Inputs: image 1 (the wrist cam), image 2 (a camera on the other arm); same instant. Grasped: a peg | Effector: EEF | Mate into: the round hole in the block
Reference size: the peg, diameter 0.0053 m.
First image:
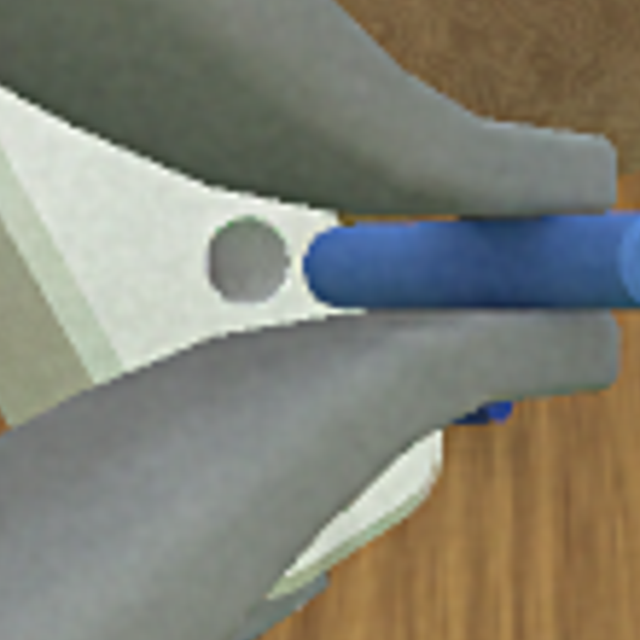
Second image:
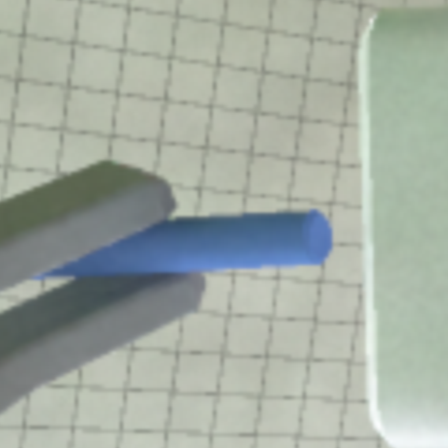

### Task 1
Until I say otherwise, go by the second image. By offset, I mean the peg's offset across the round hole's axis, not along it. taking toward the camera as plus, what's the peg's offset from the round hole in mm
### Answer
-0.9 mm
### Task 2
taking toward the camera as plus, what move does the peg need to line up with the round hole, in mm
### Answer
+0.9 mm
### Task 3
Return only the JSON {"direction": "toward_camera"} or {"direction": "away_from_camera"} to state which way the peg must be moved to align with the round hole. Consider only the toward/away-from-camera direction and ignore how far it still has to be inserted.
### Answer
{"direction": "toward_camera"}
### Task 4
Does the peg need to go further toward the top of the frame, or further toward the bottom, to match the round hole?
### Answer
Further toward the bottom
